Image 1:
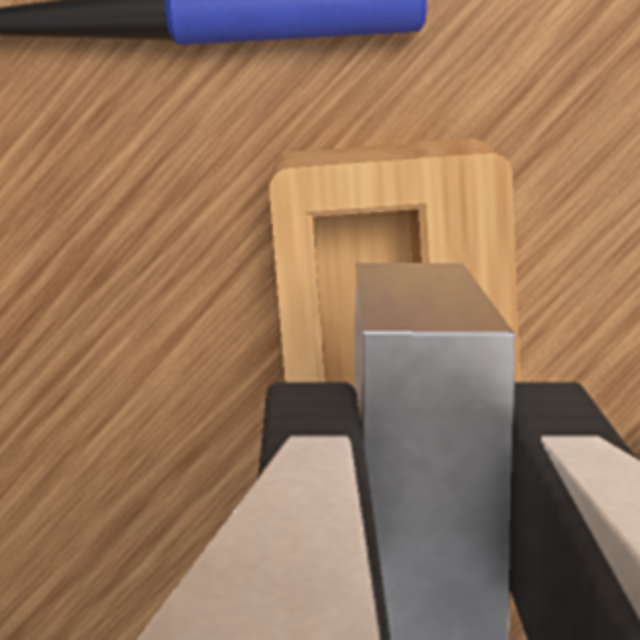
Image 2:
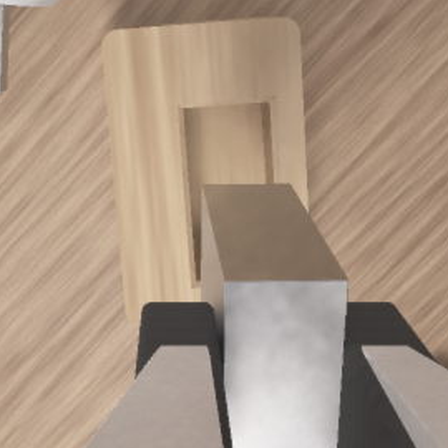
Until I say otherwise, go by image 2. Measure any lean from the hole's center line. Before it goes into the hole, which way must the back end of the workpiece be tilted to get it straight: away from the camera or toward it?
The back end must be tilted 5° toward the camera.
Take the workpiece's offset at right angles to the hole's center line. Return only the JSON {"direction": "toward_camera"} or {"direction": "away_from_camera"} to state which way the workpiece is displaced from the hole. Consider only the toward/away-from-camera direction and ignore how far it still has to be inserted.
{"direction": "away_from_camera"}
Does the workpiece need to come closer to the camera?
Yes.
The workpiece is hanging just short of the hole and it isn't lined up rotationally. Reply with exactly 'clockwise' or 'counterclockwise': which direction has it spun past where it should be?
clockwise
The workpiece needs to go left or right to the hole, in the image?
Right
